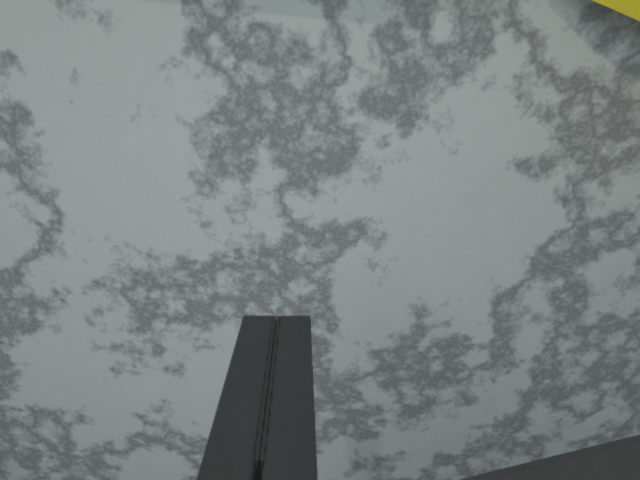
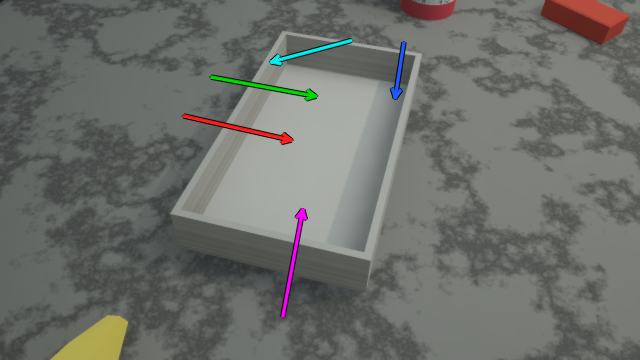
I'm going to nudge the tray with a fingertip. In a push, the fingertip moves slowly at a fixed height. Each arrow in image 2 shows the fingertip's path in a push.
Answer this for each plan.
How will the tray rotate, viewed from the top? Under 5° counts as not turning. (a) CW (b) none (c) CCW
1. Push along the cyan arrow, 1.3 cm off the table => c
